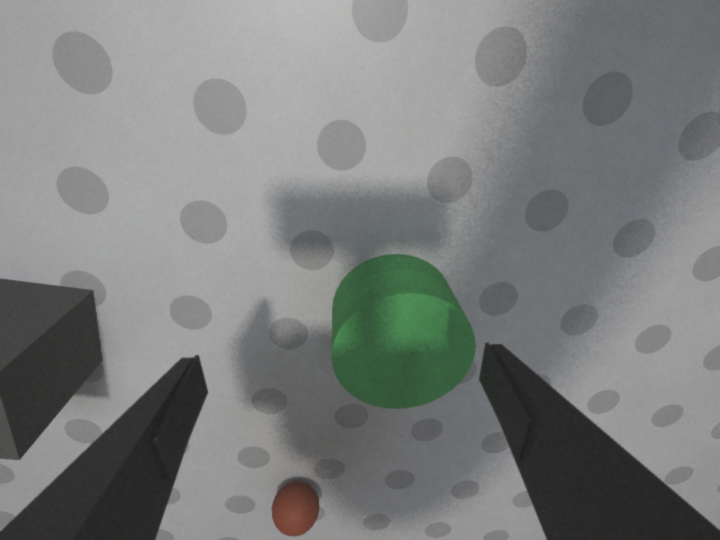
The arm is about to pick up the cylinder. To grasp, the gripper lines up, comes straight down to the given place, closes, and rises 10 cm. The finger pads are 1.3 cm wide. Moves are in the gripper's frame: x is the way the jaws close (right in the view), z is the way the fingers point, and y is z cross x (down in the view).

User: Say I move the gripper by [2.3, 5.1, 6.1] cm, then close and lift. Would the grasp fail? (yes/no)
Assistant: no

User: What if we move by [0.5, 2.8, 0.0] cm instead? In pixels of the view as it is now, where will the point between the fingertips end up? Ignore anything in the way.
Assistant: [362, 436]

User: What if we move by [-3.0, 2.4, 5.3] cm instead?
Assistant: [274, 329]
